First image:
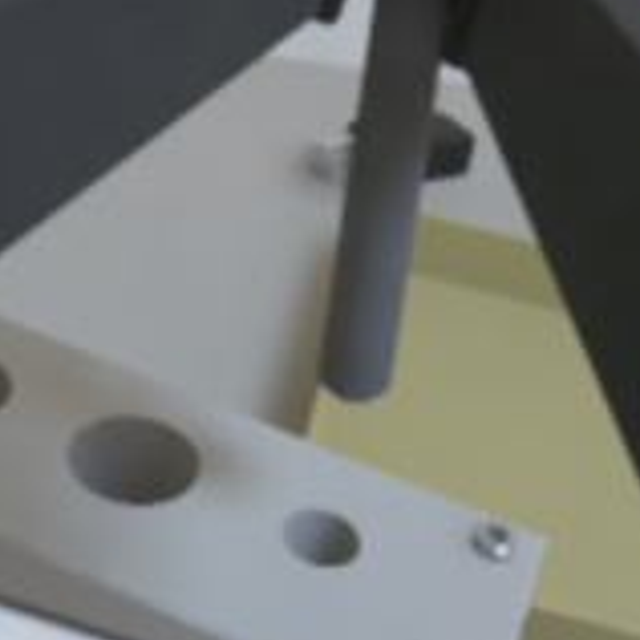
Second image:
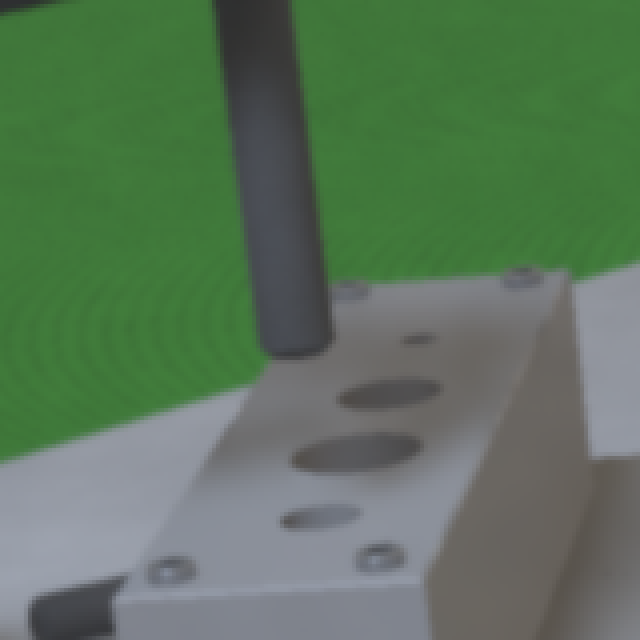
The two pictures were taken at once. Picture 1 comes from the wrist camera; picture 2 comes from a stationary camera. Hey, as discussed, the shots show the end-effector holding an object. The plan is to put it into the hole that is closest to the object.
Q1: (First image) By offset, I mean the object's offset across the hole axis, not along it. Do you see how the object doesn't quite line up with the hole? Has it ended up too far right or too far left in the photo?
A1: It's ended up too far left.
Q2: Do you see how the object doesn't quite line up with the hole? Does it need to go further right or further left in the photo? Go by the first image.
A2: It needs to go further right.
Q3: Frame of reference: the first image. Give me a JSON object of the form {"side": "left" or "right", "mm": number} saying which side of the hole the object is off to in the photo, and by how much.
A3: {"side": "left", "mm": 1}
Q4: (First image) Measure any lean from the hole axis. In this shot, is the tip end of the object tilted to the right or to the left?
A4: It's tilted to the right.
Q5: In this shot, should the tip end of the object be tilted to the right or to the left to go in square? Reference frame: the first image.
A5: It should be tilted to the left.
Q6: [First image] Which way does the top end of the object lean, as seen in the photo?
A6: Left
